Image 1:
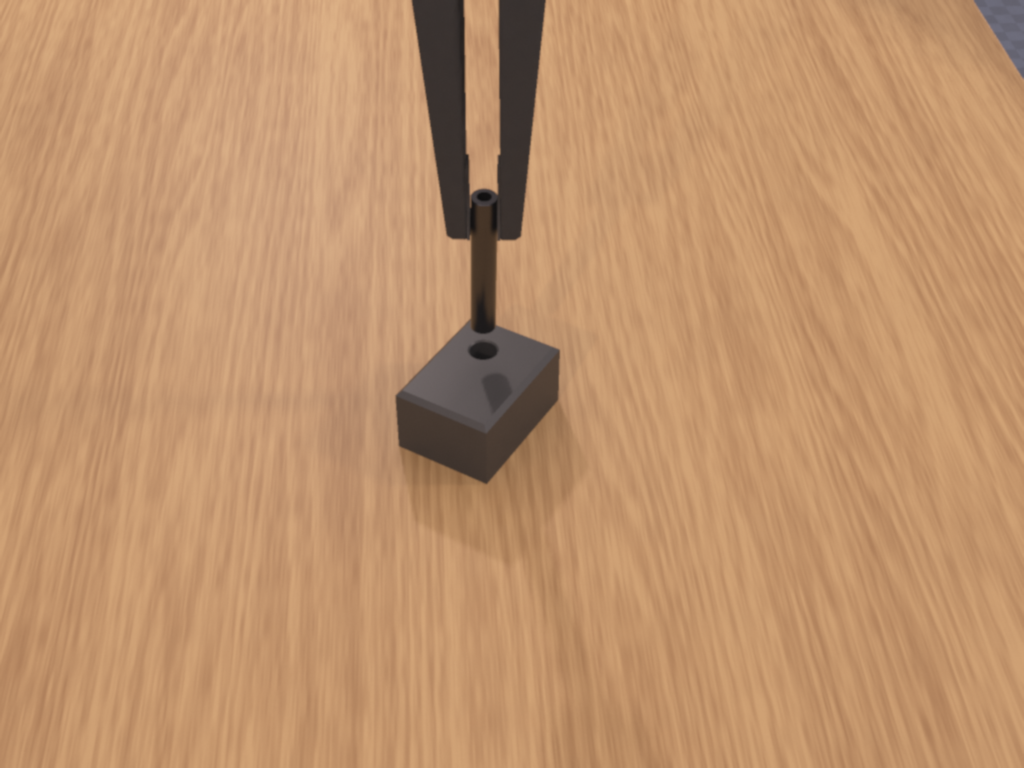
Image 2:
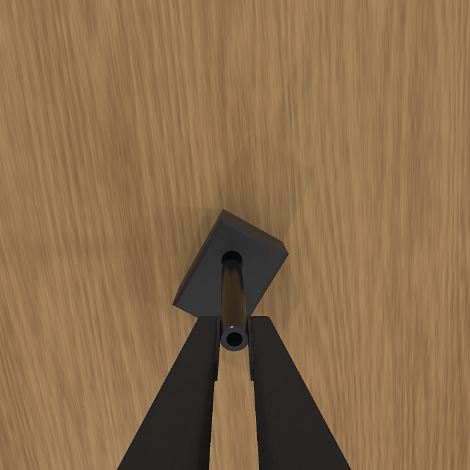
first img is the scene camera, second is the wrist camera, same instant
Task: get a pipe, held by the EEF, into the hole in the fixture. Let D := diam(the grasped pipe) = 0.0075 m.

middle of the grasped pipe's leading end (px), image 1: (483, 325)
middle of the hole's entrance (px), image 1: (483, 349)
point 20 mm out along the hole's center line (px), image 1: (482, 296)
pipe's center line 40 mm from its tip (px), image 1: (484, 218)
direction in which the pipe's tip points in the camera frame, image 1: [-0.02, 0.69, 0.72]
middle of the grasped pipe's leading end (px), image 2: (231, 268)
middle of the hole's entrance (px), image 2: (231, 261)
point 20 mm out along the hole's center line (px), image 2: (231, 278)
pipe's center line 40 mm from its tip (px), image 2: (233, 324)
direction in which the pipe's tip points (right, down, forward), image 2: [-0.02, -0.29, 0.96]
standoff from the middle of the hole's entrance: 9 mm
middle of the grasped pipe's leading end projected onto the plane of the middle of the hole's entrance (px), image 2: (231, 261)
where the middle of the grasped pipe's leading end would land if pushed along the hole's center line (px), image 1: (483, 349)
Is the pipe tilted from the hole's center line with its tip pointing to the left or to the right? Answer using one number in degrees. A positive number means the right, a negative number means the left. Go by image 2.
-1
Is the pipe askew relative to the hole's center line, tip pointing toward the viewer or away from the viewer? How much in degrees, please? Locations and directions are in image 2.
toward, 4°
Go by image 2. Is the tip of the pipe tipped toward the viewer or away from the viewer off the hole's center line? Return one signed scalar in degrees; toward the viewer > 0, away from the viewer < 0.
+4
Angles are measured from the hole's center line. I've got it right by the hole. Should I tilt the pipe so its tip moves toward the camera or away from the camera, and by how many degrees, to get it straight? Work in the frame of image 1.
Tip toward the camera, 4°
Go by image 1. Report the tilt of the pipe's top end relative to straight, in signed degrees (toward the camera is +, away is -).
+4°
